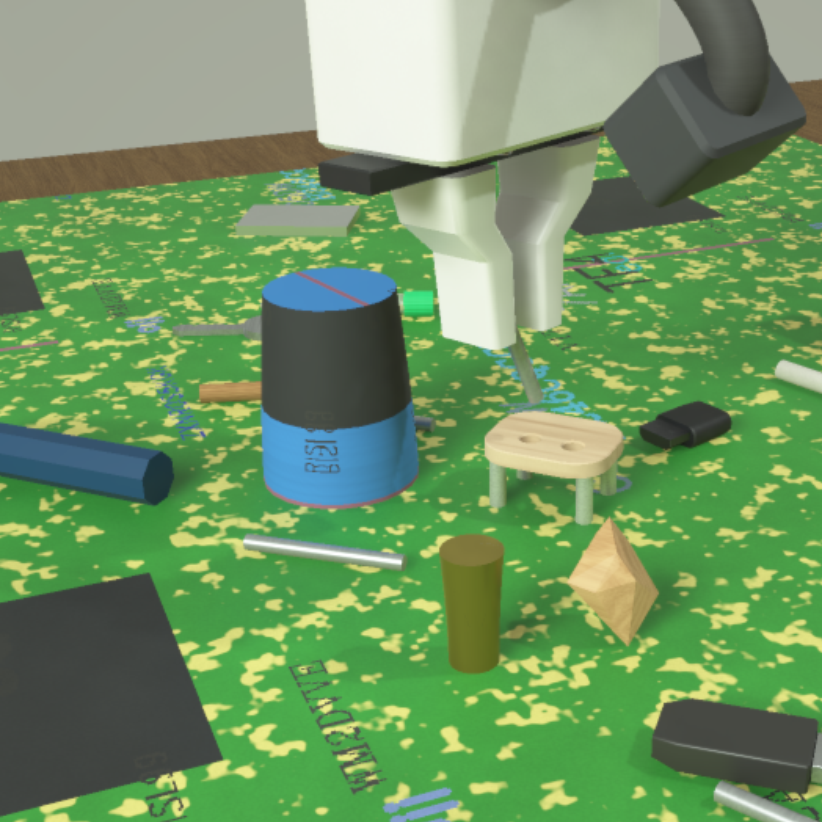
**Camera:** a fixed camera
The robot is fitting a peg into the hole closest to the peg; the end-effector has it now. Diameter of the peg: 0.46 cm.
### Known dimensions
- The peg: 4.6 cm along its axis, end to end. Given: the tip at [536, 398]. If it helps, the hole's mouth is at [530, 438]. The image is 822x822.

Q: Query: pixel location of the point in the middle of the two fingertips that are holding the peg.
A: [502, 329]
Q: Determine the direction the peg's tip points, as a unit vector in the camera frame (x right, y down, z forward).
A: [0.32, 0.76, 0.57]
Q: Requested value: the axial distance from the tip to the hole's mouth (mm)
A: 12.6
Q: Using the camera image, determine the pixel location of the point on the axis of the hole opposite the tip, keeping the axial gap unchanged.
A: [530, 398]
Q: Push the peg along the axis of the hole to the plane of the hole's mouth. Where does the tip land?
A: [536, 438]
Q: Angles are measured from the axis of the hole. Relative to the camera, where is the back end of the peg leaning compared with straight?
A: Toward the camera
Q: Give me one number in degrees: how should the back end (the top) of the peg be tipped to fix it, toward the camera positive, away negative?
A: -11°
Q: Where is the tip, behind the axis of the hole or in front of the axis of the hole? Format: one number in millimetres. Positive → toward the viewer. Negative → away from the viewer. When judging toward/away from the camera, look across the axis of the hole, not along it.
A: +0.2
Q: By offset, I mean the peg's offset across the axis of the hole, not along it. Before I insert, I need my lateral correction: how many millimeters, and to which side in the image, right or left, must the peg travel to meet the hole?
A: 1.6 mm, left
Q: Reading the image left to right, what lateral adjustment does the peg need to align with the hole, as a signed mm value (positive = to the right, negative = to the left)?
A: -1.6 mm
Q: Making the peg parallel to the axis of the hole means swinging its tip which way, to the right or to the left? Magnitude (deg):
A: 18° left
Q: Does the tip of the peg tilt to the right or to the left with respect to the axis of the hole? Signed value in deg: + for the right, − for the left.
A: +18
